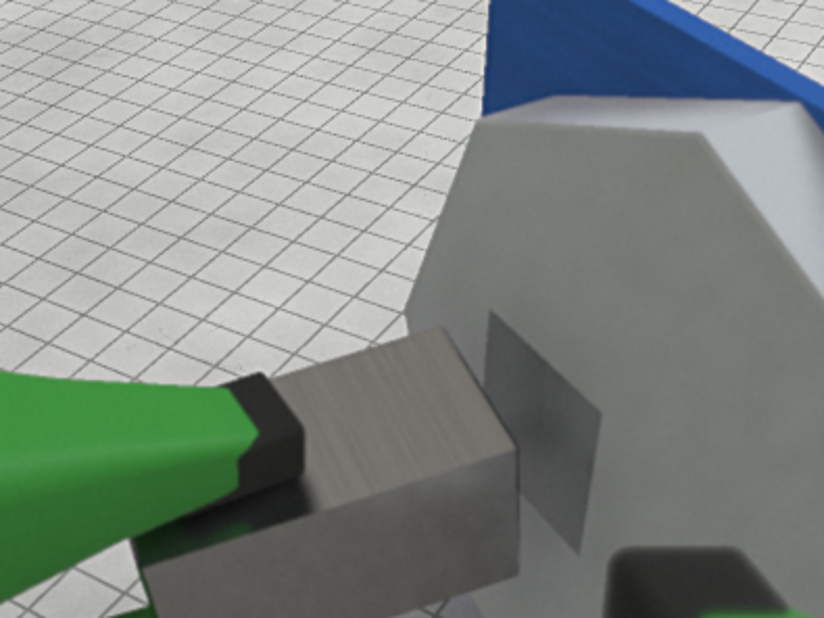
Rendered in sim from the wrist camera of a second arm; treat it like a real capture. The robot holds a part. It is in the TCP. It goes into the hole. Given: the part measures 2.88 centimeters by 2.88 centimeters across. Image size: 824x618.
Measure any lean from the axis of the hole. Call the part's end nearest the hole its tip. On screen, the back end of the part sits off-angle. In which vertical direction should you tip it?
Down
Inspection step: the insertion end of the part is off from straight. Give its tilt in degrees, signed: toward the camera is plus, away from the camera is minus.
12°
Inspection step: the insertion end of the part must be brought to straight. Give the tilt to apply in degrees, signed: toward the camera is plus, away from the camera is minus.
-12°
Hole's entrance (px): (534, 432)
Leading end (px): (483, 449)
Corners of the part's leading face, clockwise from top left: (446, 330), (518, 447), (520, 568), (454, 451)
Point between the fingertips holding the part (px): (286, 519)
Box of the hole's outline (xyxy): [478, 307, 602, 557]
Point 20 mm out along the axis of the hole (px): (423, 473)
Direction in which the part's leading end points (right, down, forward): [0.95, -0.30, 0.08]
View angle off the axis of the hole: 62°
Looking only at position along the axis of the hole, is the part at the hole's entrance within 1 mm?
No
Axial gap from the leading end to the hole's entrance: 9 mm
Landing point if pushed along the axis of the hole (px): (533, 431)
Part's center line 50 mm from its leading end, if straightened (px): (187, 559)
